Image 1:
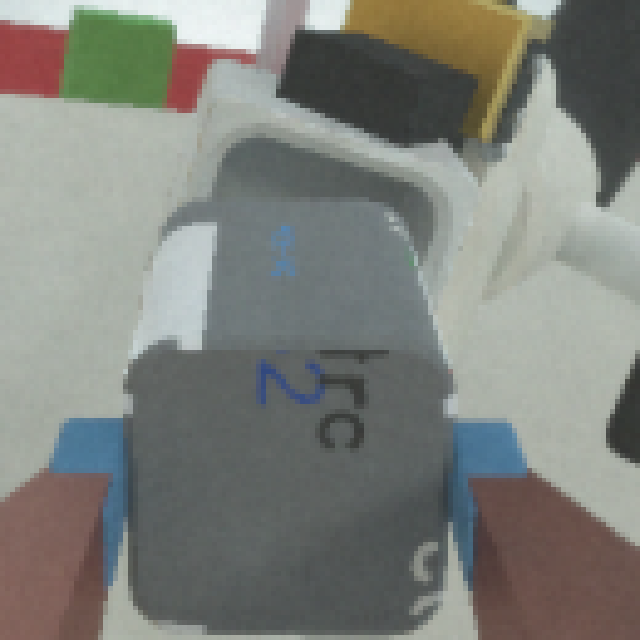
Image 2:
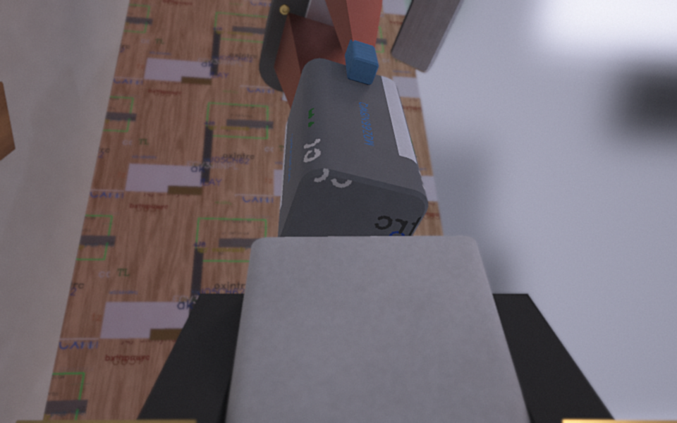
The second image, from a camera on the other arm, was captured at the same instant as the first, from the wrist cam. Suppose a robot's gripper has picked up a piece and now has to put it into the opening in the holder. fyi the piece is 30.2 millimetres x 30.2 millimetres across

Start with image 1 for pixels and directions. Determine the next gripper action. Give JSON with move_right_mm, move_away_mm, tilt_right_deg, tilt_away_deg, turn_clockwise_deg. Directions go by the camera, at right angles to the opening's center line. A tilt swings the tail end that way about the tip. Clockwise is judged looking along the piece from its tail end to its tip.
{"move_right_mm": 3.9, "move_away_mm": 1.0, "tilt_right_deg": 2, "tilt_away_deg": 0, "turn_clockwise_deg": 18}
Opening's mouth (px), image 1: (305, 270)
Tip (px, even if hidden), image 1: (284, 318)
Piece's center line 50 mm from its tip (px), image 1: (287, 471)
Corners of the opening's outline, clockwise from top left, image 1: (232, 127), (450, 198), (373, 405), (163, 341)
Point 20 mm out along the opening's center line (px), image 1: (314, 311)
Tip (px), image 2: (350, 231)
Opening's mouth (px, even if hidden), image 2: (360, 304)
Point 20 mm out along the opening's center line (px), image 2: (356, 230)
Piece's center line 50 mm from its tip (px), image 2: (341, 119)
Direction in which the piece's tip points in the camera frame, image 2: [0.04, 0.66, -0.75]
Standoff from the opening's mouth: 23.6 mm
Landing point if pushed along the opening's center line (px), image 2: (354, 316)
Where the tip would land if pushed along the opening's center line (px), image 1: (276, 269)
